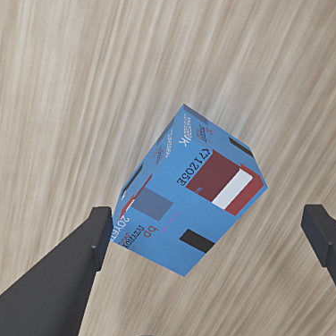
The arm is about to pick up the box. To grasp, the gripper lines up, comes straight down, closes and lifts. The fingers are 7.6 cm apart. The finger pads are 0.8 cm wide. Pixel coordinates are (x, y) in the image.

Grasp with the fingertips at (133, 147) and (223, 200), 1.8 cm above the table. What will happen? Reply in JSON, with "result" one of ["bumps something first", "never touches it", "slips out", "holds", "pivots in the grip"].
{"result": "holds"}
